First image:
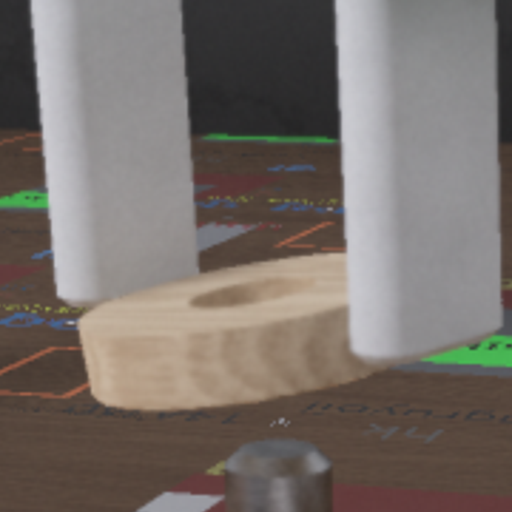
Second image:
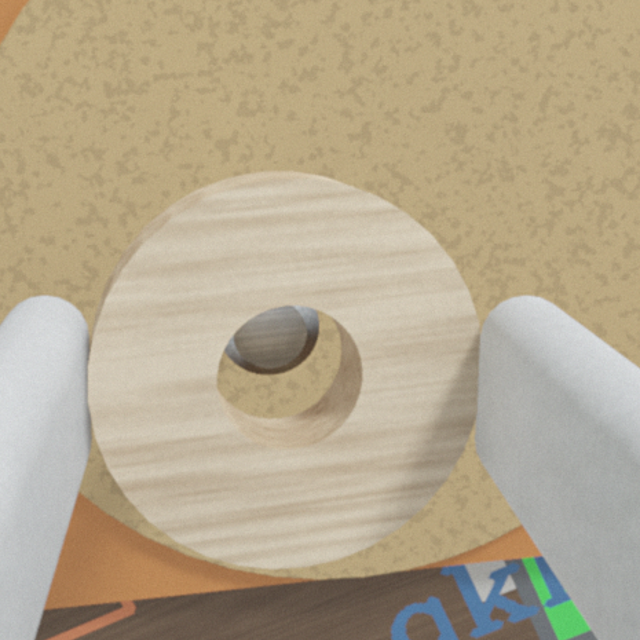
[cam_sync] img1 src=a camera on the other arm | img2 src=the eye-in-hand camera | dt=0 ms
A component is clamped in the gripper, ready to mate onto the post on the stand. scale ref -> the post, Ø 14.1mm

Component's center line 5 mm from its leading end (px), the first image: (258, 324)
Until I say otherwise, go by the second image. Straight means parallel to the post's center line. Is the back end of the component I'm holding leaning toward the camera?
Yes.
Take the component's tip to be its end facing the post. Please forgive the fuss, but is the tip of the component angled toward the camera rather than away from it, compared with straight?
No
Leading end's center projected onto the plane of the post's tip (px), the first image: (267, 452)
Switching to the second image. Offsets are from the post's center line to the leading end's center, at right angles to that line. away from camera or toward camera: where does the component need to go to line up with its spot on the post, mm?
away from camera, 2.2 mm
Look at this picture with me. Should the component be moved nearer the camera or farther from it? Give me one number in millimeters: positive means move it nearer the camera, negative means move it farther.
-2.2 mm
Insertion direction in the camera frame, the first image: [0.01, 0.95, 0.31]
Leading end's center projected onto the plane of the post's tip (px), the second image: (268, 318)
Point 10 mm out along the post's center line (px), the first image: (276, 373)
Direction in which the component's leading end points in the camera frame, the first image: [0.16, 0.94, 0.31]
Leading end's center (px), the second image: (275, 353)
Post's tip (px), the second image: (269, 333)
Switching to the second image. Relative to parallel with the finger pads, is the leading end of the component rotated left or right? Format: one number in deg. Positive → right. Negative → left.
-6
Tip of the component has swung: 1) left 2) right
1
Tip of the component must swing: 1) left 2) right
2
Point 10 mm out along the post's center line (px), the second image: (275, 364)
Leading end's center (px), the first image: (265, 362)
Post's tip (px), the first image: (278, 448)
